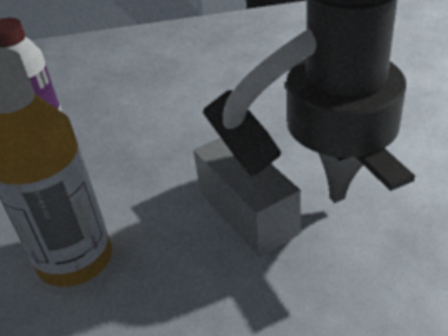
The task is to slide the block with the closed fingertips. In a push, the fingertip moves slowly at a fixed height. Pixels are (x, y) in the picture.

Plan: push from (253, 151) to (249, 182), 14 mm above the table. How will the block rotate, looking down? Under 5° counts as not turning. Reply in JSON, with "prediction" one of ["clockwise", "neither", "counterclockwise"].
{"prediction": "counterclockwise"}
